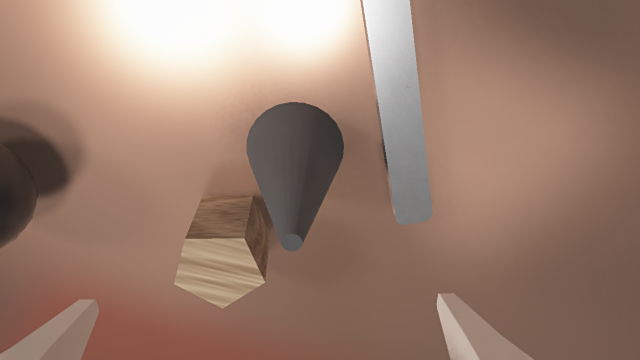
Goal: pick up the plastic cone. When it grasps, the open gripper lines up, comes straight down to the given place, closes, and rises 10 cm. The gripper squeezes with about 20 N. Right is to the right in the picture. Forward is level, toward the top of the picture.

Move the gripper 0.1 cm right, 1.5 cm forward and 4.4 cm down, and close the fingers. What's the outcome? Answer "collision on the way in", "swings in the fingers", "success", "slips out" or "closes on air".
closes on air

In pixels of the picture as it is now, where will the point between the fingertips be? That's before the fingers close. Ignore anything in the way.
(278, 180)

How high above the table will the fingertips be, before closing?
7.5 cm

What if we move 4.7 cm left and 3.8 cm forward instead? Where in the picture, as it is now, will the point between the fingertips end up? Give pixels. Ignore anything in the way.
(61, 183)

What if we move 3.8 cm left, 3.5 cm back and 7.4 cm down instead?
(200, 253)
